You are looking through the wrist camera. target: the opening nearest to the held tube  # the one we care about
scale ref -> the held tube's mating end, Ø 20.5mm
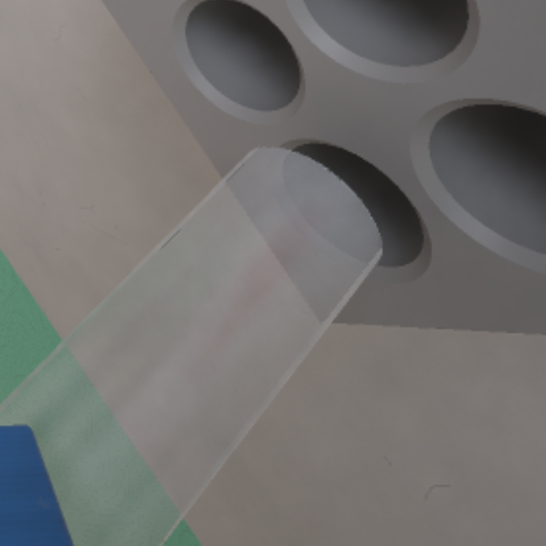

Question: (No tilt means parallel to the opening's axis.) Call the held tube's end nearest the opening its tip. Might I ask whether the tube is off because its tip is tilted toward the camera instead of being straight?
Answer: Yes

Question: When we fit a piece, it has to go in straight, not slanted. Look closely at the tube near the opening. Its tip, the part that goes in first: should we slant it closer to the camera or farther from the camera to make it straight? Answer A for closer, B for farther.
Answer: B

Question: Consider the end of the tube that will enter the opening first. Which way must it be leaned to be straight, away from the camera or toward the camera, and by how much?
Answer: Away from the camera, 7°

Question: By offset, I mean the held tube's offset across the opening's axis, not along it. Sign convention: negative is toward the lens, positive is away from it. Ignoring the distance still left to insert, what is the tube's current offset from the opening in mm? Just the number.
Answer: -8.0

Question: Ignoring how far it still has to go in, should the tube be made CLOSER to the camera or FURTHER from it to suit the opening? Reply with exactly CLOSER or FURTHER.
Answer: FURTHER

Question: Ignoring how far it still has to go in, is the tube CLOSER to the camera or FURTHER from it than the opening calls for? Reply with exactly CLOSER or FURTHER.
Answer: CLOSER
